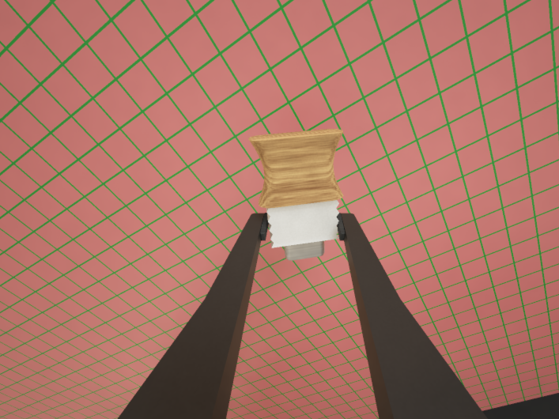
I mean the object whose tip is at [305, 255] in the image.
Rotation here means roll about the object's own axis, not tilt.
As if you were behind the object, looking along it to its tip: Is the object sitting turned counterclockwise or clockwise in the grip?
counterclockwise

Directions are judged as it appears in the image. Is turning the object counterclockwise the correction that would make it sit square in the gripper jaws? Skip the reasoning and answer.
no
